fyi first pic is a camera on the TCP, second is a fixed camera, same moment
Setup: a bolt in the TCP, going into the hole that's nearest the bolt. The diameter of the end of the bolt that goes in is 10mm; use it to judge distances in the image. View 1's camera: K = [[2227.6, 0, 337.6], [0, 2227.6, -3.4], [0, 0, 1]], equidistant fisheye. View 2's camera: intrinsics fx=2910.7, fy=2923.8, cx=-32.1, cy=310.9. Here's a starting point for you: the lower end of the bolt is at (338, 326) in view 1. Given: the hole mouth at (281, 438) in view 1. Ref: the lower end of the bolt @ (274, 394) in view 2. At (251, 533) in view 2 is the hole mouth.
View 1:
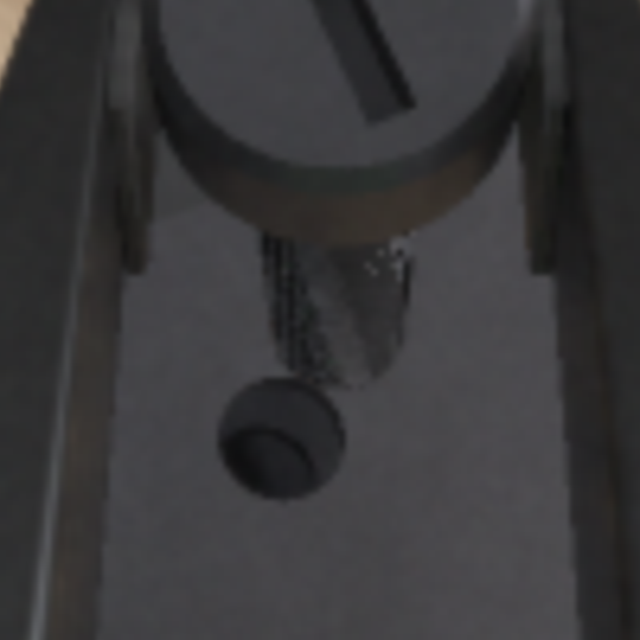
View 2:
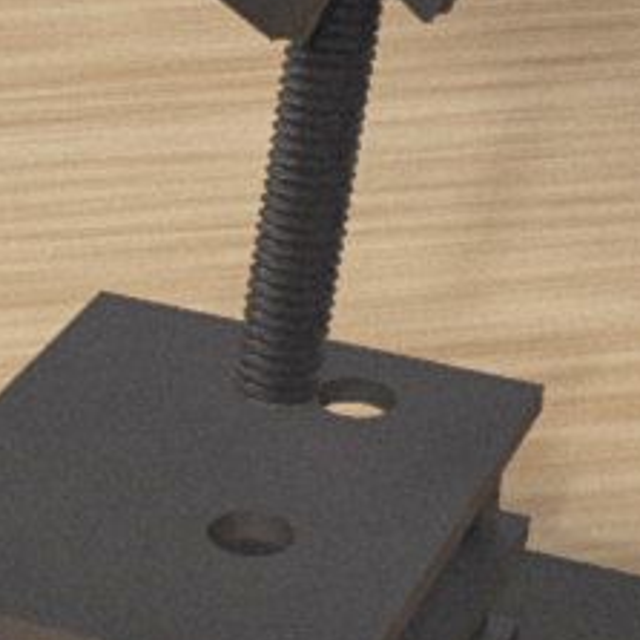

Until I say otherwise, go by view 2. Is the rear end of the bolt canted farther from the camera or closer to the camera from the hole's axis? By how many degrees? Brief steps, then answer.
Tip at (274, 394)
30 mm back along its center line: (316, 137)
If it were straight, that would be at (290, 144)
The difference has a component of 9.6 px farther from the camera
At about 3.68 px/mm, that's 9.6 / 3.68 = 2.6 mm
Its rear end leans asin(2.6 / 30) = 5° that way, so its tip points closer to the camera
Answer: Farther, 5°

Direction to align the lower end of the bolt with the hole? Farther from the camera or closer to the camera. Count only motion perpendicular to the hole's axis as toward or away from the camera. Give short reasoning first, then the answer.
View 2: tip at (274, 394), hole at (251, 533)
View 1: tip at (338, 326), hole at (281, 438)
Let g be the gap along the axis, d the offset away from view 2's camera, and s the offset to the right in view 2
s ≈ 1.7 mm
In view 2 it looks 15.4 mm out along the axis: 0.86 g + 0.51 d = 15.4
In view 1 it looks 9.0 mm out along the axis: 0.23 g - 0.9 d + 0.37 s = 9.0
Solving: g = 20.3 mm, d = -4.1 mm
Answer: Farther

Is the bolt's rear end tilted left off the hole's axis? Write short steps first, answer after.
Tip at (274, 394)
30 mm back along its center line: (316, 137)
If it were straight, that would be at (290, 144)
The difference has a component of 25.6 px right
At about 9.45 px/mm, that's 25.6 / 9.45 = 2.7 mm
Its rear end leans asin(2.7 / 30) = 5° that way, so its tip points left
Answer: No

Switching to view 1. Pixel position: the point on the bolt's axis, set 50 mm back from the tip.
(338, 66)

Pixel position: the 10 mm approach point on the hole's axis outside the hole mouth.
(294, 411)

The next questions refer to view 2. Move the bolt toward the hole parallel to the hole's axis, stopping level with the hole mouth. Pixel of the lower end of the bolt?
(264, 553)

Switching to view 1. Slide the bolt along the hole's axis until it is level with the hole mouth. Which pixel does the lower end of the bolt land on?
(306, 390)
